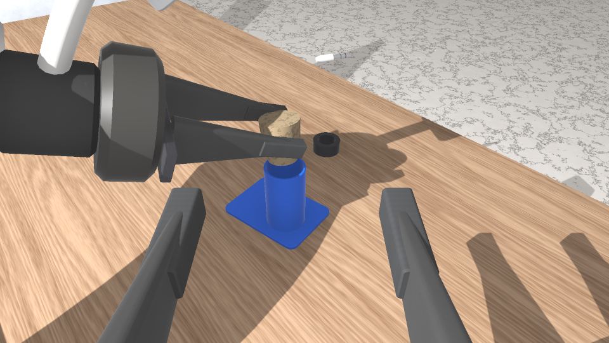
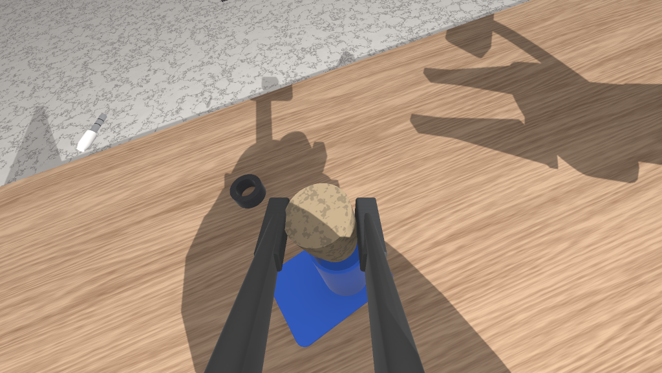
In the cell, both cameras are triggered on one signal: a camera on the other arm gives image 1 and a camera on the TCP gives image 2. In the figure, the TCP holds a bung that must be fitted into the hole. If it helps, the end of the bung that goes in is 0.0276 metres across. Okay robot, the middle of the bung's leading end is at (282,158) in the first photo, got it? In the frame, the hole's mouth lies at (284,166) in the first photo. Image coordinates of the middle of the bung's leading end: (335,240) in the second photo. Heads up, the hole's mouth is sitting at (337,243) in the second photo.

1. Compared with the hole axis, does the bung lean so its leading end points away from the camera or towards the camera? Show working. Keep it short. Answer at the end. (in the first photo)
If it were straight, the bung would be seen about 53° from end-on
It's seen about 61° from end-on
Its rear end leans 61 - 53 = 8° away from the camera, so its leading end points towards the camera
So: Towards

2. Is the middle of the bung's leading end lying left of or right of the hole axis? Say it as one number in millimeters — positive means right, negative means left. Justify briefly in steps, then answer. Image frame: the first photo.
Leading end at (282,158), hole at (284,166)
Gap along the axis ≈ 7.9 mm
Pushed straight in, it lands at (283,166)
Its miss has a component of 1.6 px left
Scale that way ≈ 1.34 px/mm
Offset = 1.6 / 1.34 = 1.2 mm
So: -1.2

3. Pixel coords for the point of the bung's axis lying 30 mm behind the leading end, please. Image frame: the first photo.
(279,120)

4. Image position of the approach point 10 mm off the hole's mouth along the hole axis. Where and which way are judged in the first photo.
(284,155)

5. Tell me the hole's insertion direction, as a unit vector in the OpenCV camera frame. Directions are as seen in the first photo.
[-0.01, 0.78, 0.62]

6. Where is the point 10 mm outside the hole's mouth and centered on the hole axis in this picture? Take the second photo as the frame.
(335,236)

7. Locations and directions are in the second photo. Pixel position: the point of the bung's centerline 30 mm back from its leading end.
(317,215)

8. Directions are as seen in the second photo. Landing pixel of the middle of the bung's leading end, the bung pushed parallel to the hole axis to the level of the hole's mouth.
(337,245)
